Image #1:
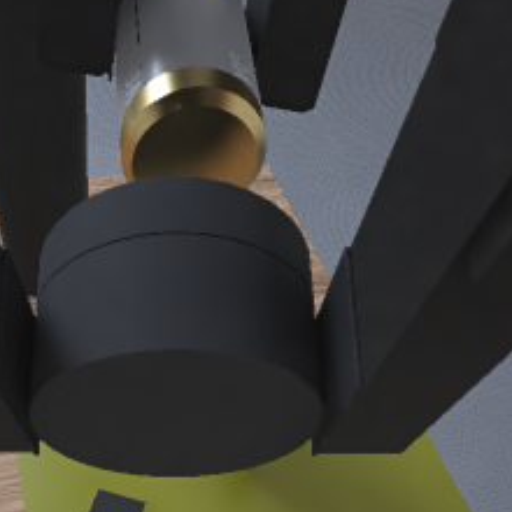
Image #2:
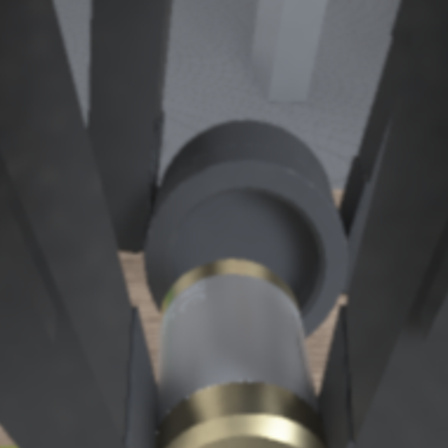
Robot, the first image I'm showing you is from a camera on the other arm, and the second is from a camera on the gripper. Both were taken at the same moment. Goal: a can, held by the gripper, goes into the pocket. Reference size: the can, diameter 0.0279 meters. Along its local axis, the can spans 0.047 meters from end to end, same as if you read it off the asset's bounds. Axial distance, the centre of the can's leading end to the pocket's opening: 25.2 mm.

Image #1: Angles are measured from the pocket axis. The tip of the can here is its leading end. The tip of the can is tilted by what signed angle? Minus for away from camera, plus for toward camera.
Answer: +2°

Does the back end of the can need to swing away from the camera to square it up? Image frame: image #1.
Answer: No

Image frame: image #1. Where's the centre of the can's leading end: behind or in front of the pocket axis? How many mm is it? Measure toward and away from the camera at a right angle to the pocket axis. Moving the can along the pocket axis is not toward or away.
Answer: In front, 1 mm

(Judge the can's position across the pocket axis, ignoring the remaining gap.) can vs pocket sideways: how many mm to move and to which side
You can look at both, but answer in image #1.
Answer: 4 mm, left

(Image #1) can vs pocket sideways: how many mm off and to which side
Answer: 4 mm, right

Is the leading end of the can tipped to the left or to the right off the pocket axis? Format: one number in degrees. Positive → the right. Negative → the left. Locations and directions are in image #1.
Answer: 4
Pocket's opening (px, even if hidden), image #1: [174, 281]
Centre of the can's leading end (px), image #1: [194, 165]
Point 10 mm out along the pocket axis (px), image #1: [174, 235]
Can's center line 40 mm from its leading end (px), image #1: [178, 28]
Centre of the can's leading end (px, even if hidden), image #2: [229, 320]
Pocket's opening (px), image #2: [245, 272]
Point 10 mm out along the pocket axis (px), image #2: [246, 293]
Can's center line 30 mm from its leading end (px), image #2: [238, 419]
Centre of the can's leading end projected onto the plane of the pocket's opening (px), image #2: [230, 263]
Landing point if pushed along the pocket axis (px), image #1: [196, 275]

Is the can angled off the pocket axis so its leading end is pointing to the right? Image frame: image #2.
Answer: No

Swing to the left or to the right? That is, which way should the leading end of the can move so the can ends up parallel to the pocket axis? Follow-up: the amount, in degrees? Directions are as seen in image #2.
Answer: Right, 3°
